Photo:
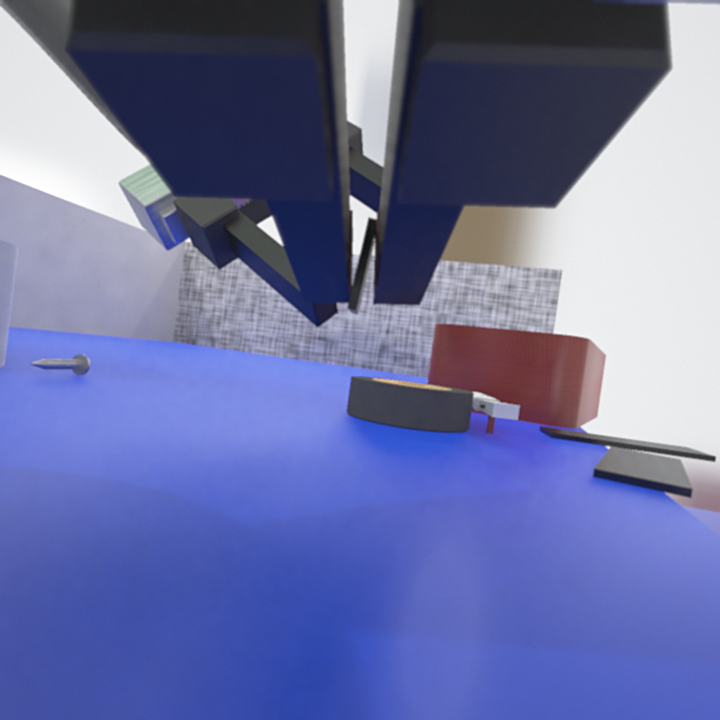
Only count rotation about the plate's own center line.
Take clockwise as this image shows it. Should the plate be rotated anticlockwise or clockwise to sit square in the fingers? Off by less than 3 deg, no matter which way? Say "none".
anticlockwise

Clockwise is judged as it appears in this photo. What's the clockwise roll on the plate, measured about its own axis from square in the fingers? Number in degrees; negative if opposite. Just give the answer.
+12

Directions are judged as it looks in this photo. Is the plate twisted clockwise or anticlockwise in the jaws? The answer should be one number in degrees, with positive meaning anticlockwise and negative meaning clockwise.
-12

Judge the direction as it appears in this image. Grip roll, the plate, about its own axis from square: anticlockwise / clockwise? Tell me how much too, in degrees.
clockwise, 12 deg
